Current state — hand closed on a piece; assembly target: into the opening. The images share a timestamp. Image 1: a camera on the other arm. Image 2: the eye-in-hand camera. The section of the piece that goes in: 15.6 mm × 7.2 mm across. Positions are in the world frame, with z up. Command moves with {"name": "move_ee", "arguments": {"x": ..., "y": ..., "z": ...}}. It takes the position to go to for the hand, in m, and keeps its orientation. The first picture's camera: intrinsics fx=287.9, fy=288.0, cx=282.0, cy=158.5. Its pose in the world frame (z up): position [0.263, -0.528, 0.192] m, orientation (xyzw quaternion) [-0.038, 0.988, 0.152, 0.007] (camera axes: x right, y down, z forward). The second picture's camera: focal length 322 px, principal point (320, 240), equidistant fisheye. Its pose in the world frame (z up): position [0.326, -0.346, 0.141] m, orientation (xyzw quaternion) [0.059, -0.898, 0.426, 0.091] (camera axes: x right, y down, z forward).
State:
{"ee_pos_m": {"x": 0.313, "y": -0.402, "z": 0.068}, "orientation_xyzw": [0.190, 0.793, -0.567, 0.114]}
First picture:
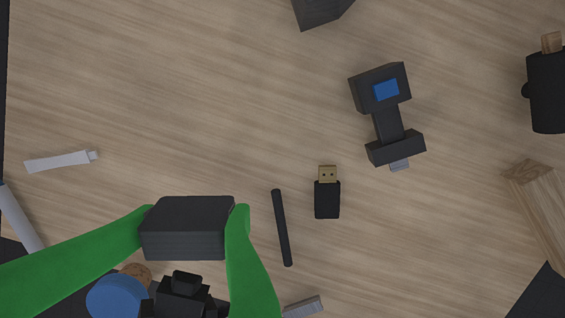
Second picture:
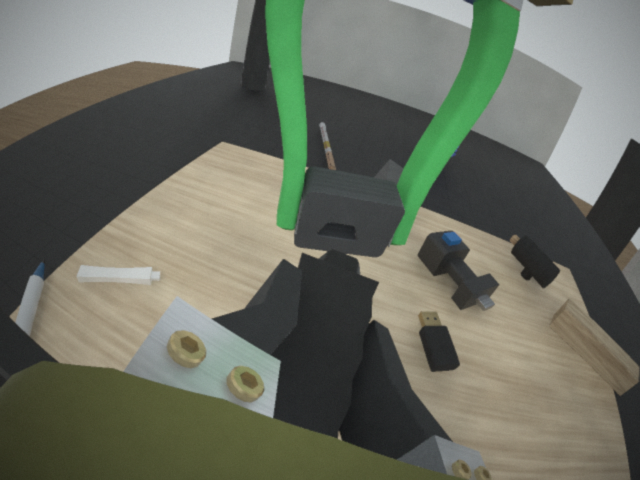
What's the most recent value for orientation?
[0.190, 0.793, -0.567, 0.114]
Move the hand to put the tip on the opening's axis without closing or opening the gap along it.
{"name": "move_ee", "arguments": {"x": 0.311, "y": -0.403, "z": 0.061}}
